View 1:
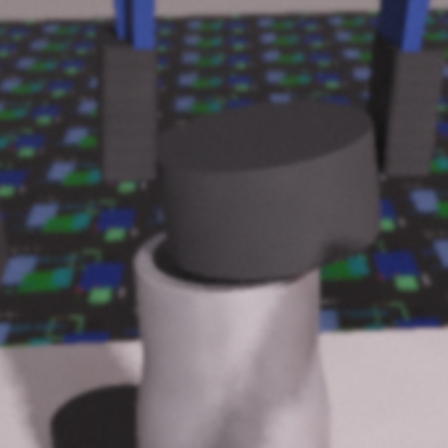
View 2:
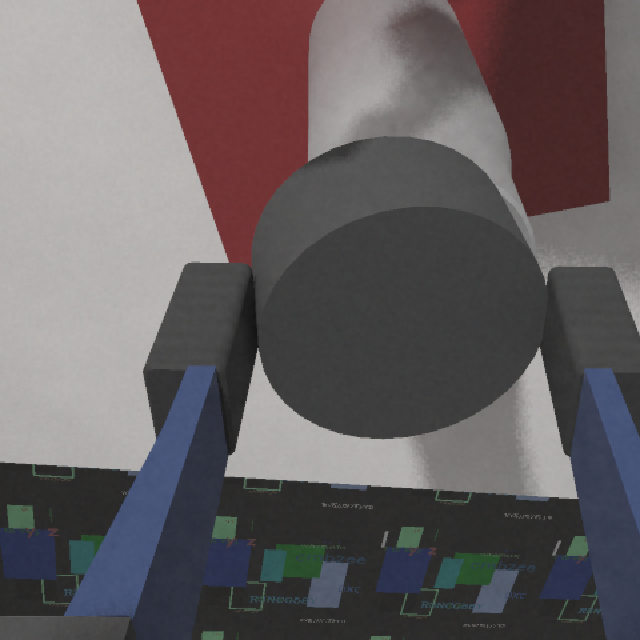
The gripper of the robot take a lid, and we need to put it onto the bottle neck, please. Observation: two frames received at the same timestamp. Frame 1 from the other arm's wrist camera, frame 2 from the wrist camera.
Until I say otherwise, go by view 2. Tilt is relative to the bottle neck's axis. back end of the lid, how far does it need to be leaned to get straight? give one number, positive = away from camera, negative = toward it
-2.8°
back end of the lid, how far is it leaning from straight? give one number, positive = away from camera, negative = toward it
+2.8°
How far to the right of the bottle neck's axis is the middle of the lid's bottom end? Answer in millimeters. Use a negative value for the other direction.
-7.0
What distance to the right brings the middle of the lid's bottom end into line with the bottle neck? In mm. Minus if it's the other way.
7.0
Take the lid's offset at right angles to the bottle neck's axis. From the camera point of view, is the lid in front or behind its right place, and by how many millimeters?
In front, 7.7 mm
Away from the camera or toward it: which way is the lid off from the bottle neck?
toward
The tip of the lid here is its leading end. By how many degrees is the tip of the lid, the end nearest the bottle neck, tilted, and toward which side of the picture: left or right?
5.4° to the left
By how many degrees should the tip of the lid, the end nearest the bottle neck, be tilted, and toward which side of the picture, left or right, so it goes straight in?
5.4° to the right
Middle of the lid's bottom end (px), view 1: [274, 233]
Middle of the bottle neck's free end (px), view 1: [227, 252]
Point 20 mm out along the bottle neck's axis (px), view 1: [222, 154]
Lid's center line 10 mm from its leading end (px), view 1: [267, 183]
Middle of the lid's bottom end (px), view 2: [383, 255]
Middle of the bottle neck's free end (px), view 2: [430, 268]
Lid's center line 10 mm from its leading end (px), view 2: [395, 292]
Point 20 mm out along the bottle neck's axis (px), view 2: [445, 342]
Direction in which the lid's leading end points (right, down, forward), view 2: [-0.21, -0.61, 0.77]
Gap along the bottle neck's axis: 5.9 mm
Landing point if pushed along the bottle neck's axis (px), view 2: [381, 235]
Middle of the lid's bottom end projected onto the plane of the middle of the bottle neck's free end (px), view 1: [275, 261]
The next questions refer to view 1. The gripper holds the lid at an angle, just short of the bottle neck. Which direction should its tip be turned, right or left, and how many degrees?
Left, 6.1 degrees
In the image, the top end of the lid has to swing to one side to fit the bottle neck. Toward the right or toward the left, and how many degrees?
Toward the right, 6.1°
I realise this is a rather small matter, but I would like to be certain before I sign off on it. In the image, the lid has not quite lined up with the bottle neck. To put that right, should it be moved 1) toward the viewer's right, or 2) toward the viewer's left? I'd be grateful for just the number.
2
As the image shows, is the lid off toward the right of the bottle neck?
Yes
